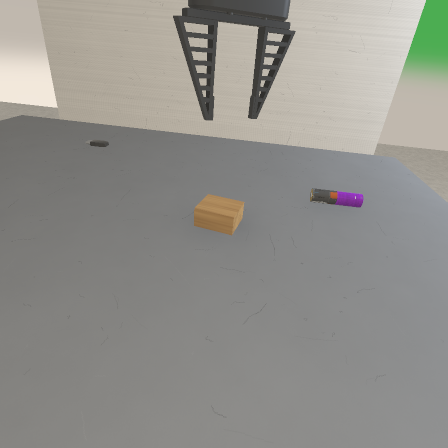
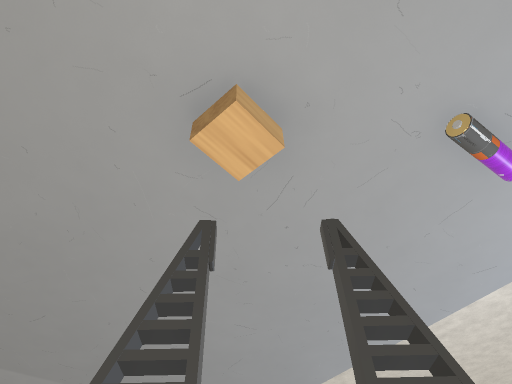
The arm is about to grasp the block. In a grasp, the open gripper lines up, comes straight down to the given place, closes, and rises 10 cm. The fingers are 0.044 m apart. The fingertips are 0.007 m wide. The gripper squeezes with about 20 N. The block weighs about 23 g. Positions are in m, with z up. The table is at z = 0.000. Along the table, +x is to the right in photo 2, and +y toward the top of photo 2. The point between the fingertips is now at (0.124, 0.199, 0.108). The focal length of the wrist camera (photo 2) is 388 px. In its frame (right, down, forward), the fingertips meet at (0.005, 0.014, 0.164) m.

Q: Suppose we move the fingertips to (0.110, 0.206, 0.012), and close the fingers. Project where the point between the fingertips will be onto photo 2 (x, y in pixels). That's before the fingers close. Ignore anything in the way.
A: (237, 101)

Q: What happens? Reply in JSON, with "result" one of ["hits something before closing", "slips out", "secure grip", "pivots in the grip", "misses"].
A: {"result": "slips out"}
